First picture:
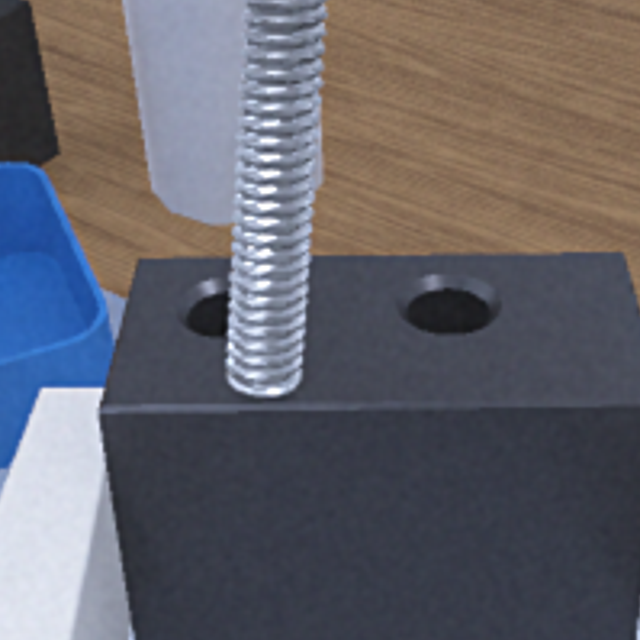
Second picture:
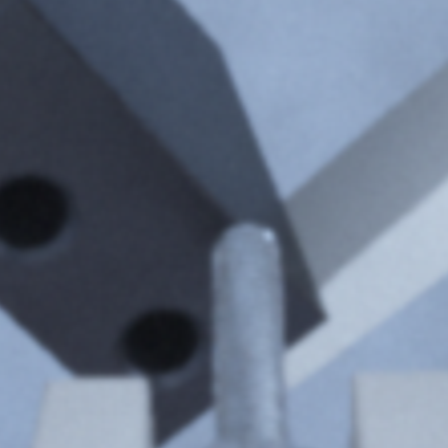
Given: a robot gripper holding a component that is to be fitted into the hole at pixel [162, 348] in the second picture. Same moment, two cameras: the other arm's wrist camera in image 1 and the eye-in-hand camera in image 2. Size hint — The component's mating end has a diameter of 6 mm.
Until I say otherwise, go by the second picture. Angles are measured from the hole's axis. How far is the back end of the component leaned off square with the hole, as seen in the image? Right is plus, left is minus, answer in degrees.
-9°
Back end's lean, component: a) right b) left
b
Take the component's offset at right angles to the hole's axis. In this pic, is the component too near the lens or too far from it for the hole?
Too near
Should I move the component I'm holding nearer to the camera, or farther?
I should move it farther.
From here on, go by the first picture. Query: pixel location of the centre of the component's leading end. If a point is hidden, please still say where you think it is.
x=263, y=379
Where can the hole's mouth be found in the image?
x=228, y=306
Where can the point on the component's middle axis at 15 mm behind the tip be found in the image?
x=273, y=203
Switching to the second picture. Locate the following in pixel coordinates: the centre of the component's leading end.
x=246, y=251
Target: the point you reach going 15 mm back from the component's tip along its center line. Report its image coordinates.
x=249, y=342
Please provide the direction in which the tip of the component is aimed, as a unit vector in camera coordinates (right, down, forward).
[-0.02, -0.49, 0.87]
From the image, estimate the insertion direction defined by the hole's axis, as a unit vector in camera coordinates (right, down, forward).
[-0.18, -0.49, 0.86]
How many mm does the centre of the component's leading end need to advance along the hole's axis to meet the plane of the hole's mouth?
2.2 mm
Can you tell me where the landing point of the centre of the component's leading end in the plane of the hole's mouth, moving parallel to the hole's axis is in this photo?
x=242, y=239
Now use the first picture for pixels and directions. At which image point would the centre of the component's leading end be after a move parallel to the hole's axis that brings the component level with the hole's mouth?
x=265, y=400
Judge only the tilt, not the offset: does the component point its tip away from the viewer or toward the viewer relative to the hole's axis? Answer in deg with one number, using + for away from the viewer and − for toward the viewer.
-7
